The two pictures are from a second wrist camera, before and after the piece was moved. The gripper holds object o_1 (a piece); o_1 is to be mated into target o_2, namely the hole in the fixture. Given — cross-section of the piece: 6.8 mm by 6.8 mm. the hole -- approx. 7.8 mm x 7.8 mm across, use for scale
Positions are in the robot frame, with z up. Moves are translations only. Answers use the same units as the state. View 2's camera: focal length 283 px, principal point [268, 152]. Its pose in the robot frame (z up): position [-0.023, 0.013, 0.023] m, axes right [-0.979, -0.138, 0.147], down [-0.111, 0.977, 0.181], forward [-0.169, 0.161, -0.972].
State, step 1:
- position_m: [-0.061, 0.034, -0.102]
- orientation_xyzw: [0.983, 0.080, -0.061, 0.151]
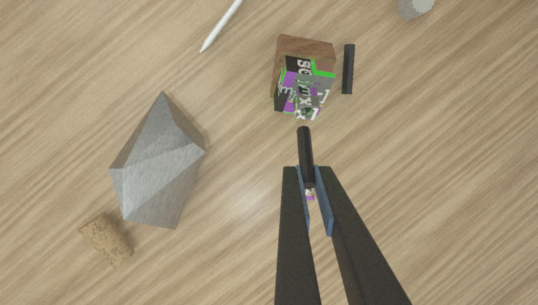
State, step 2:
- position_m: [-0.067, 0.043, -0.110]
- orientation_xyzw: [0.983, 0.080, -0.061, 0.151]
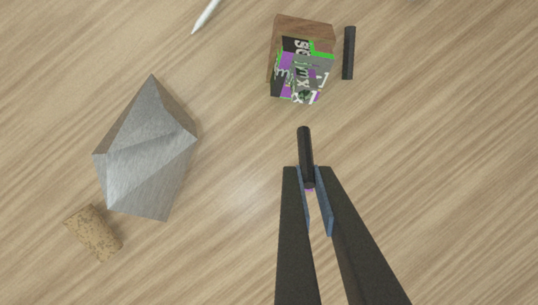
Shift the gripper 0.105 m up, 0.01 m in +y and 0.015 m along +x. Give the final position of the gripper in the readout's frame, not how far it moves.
[-0.052, 0.053, -0.005]
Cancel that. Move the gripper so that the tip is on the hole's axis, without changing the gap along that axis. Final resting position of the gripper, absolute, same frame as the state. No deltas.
[-0.066, 0.036, -0.103]
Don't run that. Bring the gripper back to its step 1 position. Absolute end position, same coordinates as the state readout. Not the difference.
[-0.061, 0.034, -0.102]
